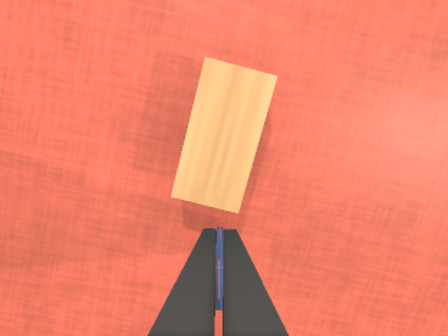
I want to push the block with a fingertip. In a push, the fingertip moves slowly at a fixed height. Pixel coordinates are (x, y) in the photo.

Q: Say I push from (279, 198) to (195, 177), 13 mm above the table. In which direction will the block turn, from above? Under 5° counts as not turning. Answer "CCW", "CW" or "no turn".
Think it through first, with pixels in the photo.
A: In the photo, it goes mostly left.
The center of mass is at (222, 133).
The push's line passes below the center of mass.
Pushing left, below the center of mass, turns it clockwise.
Answer: CW
